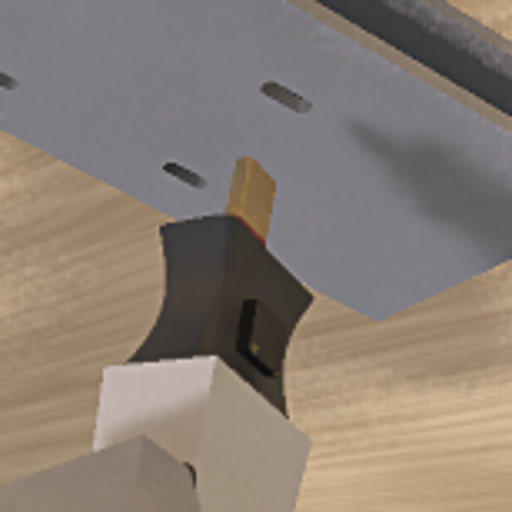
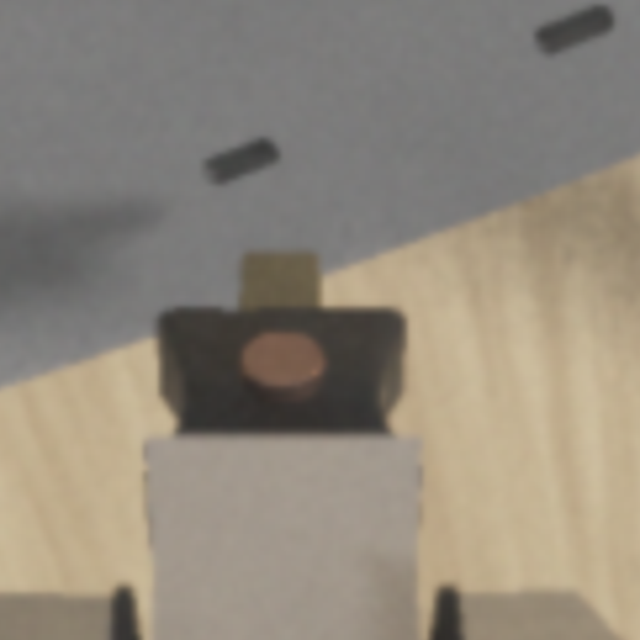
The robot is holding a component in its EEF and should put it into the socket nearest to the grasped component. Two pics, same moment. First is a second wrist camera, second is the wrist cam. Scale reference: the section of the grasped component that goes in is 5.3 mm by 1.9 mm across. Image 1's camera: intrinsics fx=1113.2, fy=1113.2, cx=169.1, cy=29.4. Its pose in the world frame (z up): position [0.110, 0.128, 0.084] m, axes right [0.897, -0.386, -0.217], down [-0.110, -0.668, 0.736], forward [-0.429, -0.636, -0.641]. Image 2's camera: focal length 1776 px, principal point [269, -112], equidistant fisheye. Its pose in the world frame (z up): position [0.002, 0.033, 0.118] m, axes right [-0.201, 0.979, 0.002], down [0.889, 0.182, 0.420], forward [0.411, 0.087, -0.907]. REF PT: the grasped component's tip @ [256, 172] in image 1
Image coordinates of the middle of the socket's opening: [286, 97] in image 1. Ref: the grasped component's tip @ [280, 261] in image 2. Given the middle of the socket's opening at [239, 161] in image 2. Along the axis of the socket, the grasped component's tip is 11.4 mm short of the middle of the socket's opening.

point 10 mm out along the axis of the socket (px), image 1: [271, 177]
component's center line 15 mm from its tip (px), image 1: [228, 313]
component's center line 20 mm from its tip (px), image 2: [282, 469]
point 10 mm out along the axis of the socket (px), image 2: [238, 244]
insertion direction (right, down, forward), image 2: [0.00, -0.42, 0.91]
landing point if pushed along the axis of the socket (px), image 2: [279, 165]
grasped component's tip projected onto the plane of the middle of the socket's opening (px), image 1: [275, 80]
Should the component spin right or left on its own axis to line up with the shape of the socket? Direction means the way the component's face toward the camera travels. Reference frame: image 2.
left
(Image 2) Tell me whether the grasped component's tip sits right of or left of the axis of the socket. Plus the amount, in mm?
2.8 mm right
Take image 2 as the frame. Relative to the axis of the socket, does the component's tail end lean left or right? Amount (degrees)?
0°
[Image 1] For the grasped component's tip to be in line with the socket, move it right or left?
right
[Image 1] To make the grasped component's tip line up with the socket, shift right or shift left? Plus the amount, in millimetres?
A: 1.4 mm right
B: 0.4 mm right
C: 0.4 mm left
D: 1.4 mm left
A
